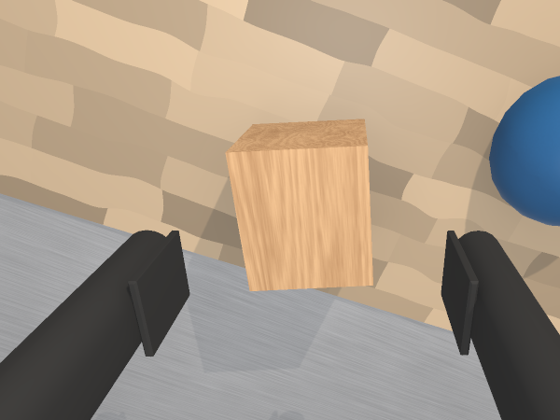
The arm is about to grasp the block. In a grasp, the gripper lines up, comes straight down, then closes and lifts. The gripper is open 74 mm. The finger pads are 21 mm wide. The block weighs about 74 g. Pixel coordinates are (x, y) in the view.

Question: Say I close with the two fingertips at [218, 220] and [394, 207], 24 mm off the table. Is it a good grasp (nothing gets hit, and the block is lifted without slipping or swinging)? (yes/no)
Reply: yes
